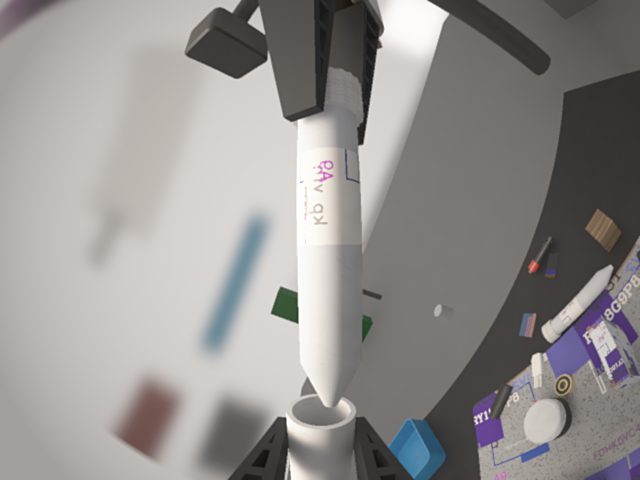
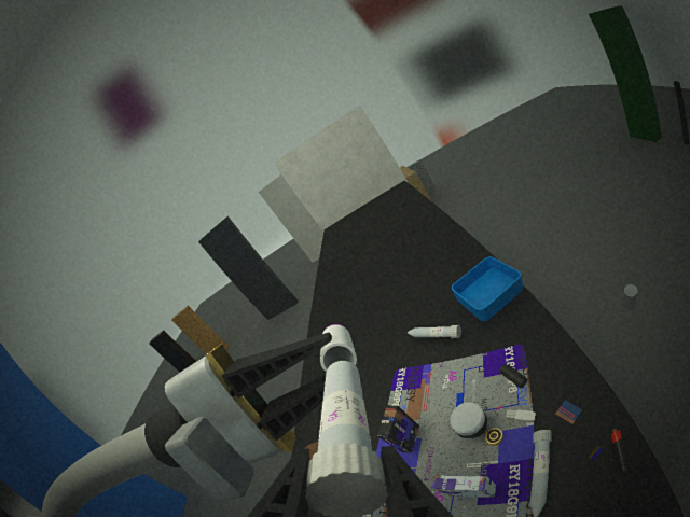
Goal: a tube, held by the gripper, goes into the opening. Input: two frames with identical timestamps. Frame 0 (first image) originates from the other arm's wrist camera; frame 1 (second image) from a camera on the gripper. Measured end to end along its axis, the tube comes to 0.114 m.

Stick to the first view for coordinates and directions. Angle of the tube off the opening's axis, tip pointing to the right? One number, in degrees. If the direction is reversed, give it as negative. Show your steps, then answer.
Tip at [330, 403]
50 mm back along its center line: [330, 265]
If it were straight, that would be at [331, 265]
The difference has a component of 1.8 px to the left
At about 3.15 px/mm, that's 1.8 / 3.15 = 0.6 mm
Its back end leans asin(0.6 / 50) = 1° that way, so its tip points to the right
Final answer: +1
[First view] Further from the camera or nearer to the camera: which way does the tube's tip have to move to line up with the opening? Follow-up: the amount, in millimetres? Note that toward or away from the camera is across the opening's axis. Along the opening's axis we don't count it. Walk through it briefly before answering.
The first view: tip at [330, 403], opening at [321, 409]
The second view: tip at [342, 364], opening at [338, 360]
Let g be the gap along the axis, d the offset away from the first view's camera, and s the offset to the right in the first view
s ≈ 3.4 mm
In the first view it looks 2.3 mm out along the axis: 0.83 g + 0.55 d - 0.01 s = 2.3
In the second view it looks 2.2 mm across the axis (right is positive): 0.89 d + 0.45 s = 2.2
Solving: g = 2.3 mm, d = 0.8 mm
Final answer: nearer, 0.8 mm
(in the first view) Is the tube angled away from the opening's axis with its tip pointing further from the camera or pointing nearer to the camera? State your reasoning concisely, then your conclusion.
If it were straight, the tube would be seen about 58° from end-on
It's seen about 55° from end-on
Its back end leans 58 - 55 = 3° nearer to the camera, so its tip points further from the camera
Final answer: further
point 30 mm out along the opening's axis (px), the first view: [321, 333]
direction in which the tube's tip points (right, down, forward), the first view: [0.01, 1.00, -0.04]
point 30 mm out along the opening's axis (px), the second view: [340, 378]
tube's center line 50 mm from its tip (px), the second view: [343, 401]
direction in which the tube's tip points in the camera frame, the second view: [-0.02, -0.01, 1.00]
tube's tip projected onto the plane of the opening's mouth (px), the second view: [342, 363]
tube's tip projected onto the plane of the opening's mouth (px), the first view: [330, 408]
